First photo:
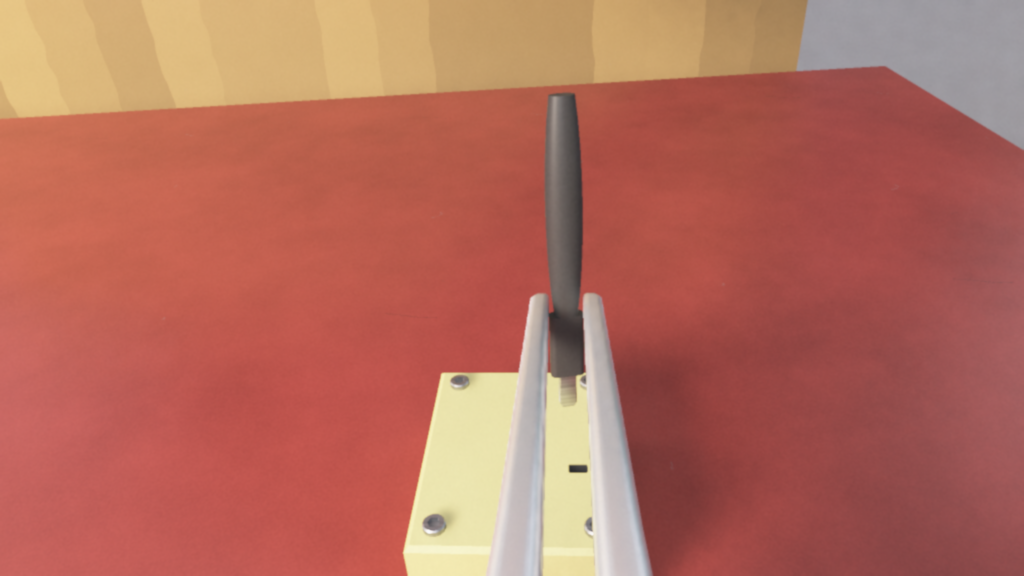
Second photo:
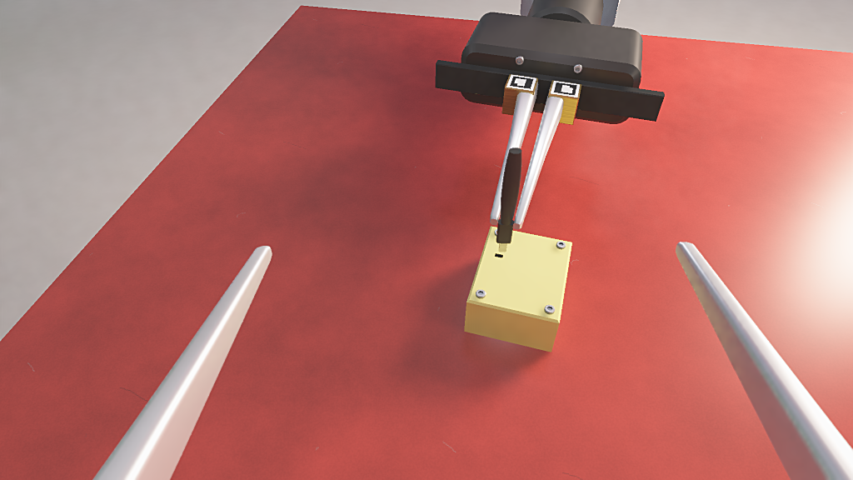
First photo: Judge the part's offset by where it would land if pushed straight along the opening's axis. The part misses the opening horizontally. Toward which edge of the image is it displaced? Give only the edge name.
left
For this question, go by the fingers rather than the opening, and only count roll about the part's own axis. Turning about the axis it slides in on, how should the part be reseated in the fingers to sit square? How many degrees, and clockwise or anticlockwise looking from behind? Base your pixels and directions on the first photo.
11 degrees clockwise
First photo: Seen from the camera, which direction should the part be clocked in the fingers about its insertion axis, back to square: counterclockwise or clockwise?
clockwise
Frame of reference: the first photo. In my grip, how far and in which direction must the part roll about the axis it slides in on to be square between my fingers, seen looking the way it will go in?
11° clockwise
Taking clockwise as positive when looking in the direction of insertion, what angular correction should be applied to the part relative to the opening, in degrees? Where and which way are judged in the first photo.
12°
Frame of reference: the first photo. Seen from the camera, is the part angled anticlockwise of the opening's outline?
Yes
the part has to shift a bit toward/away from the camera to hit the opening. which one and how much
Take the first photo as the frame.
toward, 8 mm
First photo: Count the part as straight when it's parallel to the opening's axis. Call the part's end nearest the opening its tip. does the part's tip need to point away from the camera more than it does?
yes
